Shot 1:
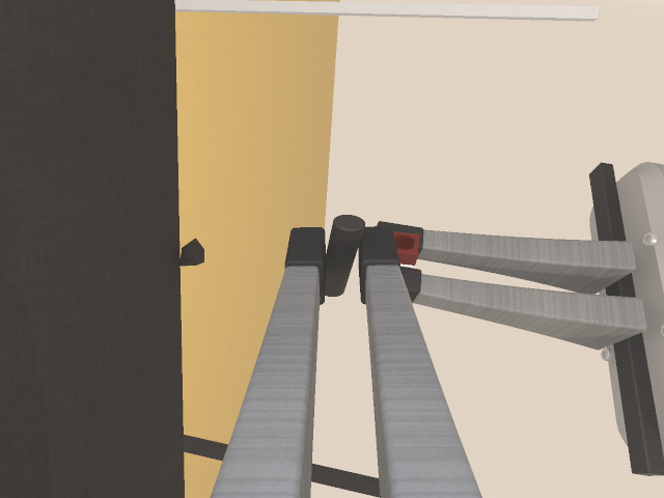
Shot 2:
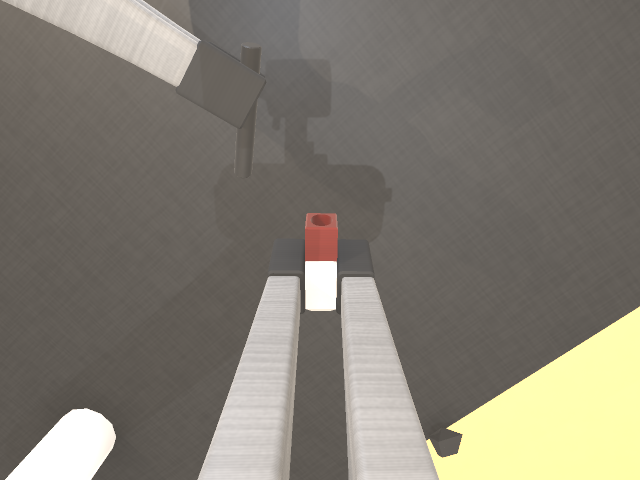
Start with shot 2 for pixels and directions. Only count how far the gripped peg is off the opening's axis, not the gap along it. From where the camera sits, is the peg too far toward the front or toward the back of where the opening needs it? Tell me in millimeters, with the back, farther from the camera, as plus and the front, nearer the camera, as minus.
+23.5 mm
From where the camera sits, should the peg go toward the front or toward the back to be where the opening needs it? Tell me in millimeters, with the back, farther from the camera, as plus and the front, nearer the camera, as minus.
-23.5 mm
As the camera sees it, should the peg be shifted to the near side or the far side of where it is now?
the near side
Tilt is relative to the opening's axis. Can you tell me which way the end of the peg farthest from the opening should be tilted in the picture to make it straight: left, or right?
Left
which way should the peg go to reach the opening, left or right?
right
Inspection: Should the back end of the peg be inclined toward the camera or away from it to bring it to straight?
The back end should be inclined 9° away from the camera.
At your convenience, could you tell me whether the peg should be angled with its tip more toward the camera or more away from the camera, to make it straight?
Toward
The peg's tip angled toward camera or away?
away
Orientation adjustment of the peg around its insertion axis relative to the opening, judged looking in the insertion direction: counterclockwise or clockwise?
clockwise
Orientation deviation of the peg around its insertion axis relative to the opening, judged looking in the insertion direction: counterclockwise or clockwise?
counterclockwise
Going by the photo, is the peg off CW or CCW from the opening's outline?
It's off 8° CCW.
